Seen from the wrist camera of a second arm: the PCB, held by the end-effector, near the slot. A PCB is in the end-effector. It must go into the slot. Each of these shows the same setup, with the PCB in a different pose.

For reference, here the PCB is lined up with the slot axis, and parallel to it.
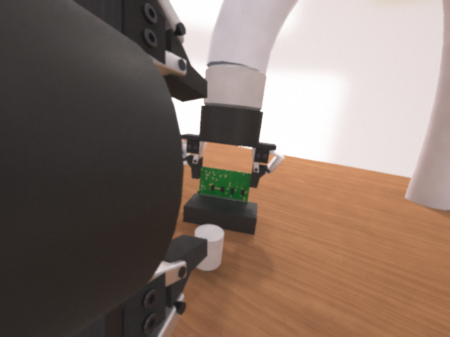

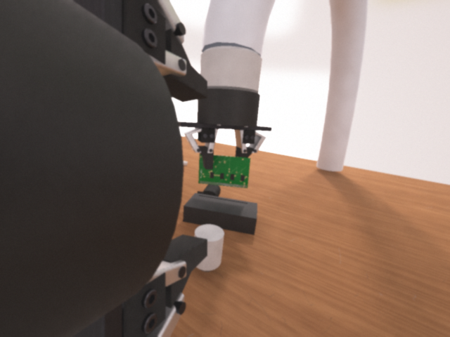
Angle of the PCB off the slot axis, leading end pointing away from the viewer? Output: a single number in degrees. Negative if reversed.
-1
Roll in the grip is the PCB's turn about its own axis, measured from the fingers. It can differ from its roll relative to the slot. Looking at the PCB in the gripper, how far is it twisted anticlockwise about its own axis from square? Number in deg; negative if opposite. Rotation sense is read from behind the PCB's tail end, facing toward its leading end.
-25
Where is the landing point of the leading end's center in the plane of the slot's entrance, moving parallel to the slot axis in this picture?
(221, 197)
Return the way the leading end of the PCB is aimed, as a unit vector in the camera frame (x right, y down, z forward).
[-0.06, 0.97, 0.25]
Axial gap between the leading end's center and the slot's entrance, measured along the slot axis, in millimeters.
18.4 mm

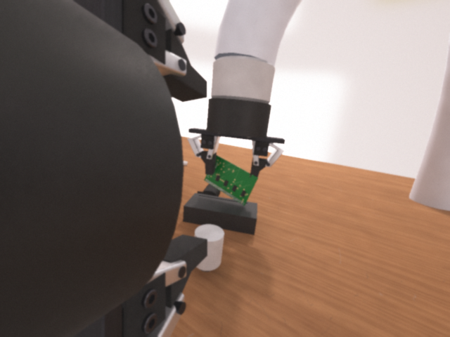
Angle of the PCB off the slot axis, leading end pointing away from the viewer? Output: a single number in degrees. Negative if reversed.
1
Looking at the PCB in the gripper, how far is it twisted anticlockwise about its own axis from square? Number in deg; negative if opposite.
-19
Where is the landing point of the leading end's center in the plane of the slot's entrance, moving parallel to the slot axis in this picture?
(222, 199)
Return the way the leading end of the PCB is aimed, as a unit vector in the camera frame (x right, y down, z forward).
[-0.38, 0.88, 0.28]
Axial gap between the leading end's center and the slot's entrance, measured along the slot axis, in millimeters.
10.1 mm

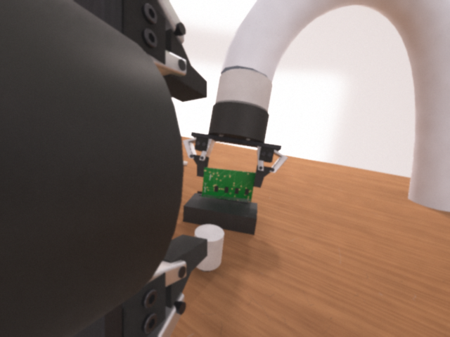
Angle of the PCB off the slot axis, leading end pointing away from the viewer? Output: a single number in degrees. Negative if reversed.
-1
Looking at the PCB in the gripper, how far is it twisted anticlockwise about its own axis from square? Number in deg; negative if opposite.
11
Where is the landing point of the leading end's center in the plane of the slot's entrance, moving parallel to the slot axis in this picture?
(226, 199)
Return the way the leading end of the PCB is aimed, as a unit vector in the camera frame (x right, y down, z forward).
[-0.11, 0.96, 0.25]
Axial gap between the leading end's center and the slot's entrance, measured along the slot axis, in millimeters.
1.1 mm

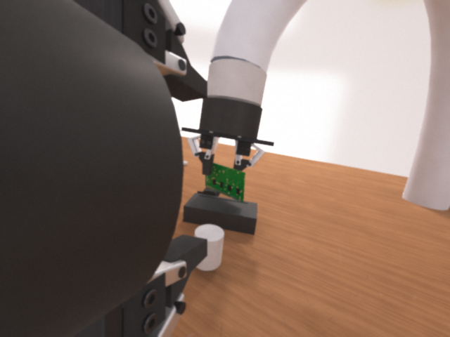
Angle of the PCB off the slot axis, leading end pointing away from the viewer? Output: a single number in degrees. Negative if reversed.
6
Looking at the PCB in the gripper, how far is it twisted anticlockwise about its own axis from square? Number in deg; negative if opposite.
-30
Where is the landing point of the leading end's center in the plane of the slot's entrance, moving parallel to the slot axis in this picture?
(222, 198)
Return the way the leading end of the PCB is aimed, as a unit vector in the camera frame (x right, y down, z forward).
[-0.02, 0.93, 0.36]
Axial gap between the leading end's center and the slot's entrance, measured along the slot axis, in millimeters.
6.4 mm

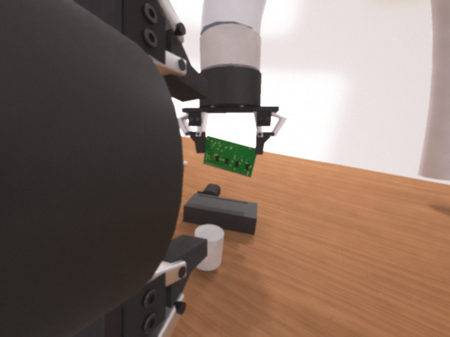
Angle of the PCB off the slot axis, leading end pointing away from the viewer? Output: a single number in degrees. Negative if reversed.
13
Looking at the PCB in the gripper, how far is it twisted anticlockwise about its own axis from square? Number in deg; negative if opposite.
-7
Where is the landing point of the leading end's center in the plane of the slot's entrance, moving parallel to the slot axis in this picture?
(223, 197)
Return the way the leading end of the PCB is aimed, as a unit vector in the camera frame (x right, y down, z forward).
[-0.16, 0.87, 0.47]
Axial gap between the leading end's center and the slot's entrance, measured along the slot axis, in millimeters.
40.0 mm

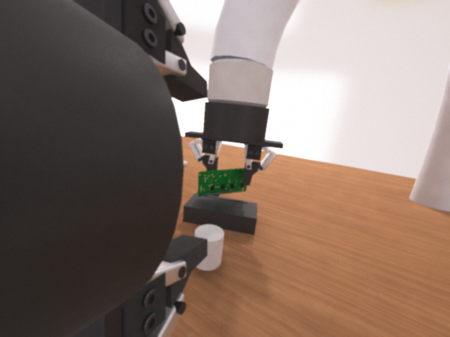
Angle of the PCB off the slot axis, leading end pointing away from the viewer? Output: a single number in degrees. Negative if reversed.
21
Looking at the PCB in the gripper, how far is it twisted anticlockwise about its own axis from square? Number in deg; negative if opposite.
25
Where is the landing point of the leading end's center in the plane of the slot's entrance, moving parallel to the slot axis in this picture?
(222, 197)
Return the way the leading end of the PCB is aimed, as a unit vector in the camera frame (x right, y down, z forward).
[-0.08, 0.80, 0.59]
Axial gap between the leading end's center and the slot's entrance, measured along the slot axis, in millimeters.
6.5 mm

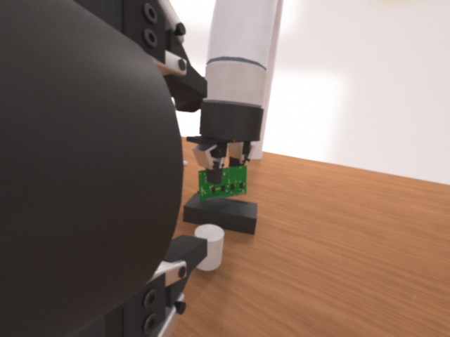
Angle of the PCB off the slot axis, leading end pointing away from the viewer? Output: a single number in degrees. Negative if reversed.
-1
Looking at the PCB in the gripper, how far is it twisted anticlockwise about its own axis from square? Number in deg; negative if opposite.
-28
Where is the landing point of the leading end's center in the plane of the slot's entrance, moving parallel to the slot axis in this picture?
(223, 200)
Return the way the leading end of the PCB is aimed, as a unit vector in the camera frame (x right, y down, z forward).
[0.01, 0.97, 0.24]
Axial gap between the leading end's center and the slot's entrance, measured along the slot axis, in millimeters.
3.8 mm
